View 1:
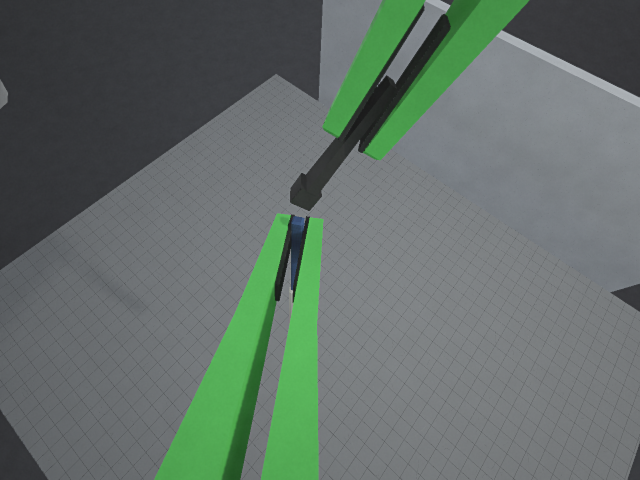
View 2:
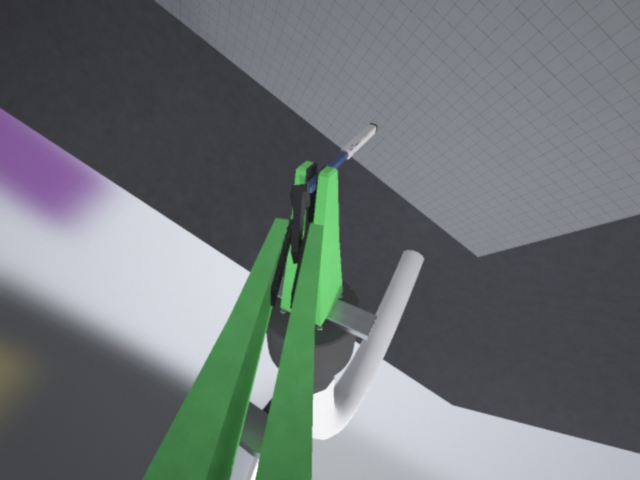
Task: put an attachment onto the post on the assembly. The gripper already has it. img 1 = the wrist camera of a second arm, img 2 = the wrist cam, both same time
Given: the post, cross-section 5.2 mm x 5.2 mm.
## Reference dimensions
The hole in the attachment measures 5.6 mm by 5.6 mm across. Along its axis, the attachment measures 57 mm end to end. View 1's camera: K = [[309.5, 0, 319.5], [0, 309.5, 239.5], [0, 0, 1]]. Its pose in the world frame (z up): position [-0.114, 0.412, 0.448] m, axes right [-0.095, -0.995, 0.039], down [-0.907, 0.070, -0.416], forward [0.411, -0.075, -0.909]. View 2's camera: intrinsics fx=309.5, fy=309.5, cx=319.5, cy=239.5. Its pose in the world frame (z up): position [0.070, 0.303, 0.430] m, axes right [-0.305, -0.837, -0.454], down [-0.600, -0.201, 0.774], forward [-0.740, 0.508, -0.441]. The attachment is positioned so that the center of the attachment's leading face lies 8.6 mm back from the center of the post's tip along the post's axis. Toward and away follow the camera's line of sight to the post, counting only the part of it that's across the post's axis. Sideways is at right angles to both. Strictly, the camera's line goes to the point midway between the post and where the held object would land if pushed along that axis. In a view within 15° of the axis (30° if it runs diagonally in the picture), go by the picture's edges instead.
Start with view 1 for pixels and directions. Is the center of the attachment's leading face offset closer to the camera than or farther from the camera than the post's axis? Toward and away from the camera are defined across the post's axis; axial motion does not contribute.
Farther
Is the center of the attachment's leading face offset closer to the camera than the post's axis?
No
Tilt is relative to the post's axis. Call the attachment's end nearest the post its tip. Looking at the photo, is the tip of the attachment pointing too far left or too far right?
It's pointing too far left.
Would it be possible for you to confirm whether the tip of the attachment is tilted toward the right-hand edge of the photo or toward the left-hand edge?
It is tilted toward the left-hand edge.
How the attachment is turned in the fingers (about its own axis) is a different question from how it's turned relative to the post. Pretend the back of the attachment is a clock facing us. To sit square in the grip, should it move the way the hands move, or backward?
It should move the way the hands move, 13°.
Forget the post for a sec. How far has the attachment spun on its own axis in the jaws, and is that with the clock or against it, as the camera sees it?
13 degrees against the clock
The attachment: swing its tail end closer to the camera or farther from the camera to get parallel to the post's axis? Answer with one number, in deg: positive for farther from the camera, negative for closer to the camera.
1
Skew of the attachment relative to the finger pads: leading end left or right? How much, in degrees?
6° left
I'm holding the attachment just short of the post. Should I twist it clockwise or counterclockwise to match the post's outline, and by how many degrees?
Clockwise, 13 degrees.
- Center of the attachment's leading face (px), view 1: [299, 199]
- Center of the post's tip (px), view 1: [298, 219]
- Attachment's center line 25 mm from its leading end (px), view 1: [333, 157]
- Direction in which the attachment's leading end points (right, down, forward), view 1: [-0.54, 0.56, 0.62]
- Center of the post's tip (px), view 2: [307, 189]
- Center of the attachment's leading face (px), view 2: [300, 191]
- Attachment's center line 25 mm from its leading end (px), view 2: [298, 215]
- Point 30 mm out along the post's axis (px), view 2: [279, 215]
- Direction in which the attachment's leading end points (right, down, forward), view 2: [-0.01, -0.62, 0.78]
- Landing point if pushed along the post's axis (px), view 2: [307, 184]
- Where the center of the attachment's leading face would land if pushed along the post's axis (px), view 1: [299, 214]
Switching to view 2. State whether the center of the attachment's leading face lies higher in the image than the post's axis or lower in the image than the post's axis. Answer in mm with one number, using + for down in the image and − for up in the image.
-2
